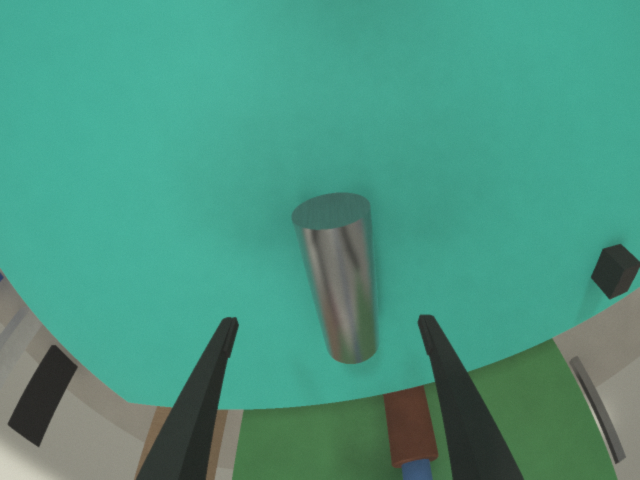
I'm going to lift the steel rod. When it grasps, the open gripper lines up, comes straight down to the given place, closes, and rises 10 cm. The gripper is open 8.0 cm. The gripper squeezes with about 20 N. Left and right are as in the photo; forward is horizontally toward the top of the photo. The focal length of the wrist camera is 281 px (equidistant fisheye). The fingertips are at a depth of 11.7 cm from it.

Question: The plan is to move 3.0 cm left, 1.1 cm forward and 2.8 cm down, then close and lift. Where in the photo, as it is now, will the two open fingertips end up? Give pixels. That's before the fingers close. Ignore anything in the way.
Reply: (194, 261) and (349, 260)

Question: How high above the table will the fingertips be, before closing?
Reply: 1.8 cm

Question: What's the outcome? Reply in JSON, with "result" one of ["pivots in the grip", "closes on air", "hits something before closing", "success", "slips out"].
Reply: {"result": "hits something before closing"}

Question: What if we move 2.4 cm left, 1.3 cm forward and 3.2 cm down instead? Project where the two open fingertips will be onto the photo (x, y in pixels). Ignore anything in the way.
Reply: (205, 254) and (361, 253)

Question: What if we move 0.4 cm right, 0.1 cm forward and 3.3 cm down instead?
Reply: (259, 272) and (410, 270)

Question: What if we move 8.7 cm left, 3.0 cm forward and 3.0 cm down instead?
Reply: (105, 229) and (227, 224)
